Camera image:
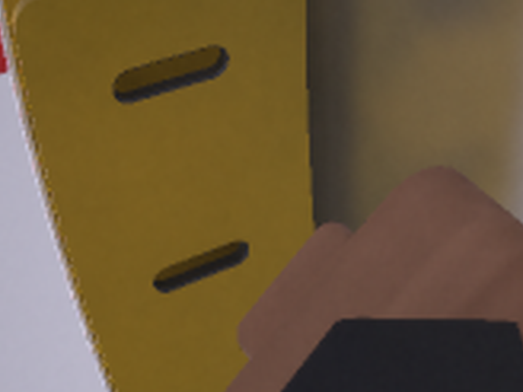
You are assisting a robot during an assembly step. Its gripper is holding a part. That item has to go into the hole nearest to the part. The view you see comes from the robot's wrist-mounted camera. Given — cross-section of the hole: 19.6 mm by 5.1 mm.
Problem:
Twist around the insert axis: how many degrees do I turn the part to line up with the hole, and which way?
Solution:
38°, clockwise
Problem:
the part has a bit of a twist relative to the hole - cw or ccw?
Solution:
ccw
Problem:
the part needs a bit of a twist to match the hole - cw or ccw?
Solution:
cw
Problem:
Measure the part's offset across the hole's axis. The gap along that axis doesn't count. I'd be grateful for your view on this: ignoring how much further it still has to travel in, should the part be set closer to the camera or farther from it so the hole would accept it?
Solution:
farther
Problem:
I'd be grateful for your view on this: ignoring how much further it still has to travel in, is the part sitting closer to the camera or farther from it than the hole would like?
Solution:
closer
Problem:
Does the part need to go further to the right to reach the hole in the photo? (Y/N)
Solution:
Y
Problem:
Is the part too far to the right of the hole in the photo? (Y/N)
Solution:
N
